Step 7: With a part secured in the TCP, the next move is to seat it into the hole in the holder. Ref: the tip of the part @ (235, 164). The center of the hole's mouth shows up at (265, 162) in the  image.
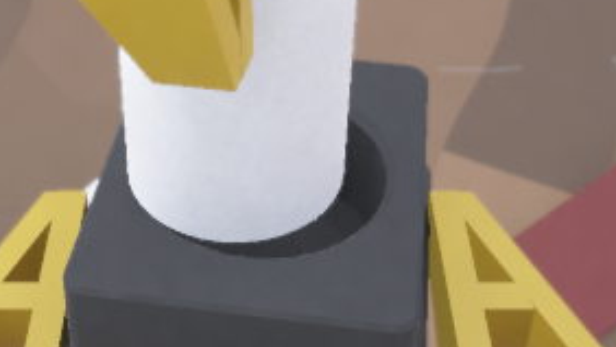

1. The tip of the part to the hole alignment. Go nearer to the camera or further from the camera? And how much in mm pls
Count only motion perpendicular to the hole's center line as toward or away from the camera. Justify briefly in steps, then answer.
Tip at (235, 164), hole at (265, 162)
Gap along the axis ≈ 0.2 mm
Pushed straight in, it lands at (235, 166)
Its miss has a component of 3.9 px nearer to the camera
Scale that way ≈ 7.63 px/mm
Offset = 3.9 / 7.63 = 0.5 mm
Final answer: 0.5 mm further
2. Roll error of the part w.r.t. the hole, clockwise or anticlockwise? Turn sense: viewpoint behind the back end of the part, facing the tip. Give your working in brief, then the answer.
Across its tip, its midline runs from (136, 144) to (339, 186)
Matched to the hole, that would run from (131, 153) to (342, 175)
So it's rolled about 8° clockwise
Final answer: Clockwise
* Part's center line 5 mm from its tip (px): (236, 120)
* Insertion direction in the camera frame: [-0.02, 0.83, 0.56]
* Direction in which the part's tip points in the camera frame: [-0.01, 0.83, 0.56]
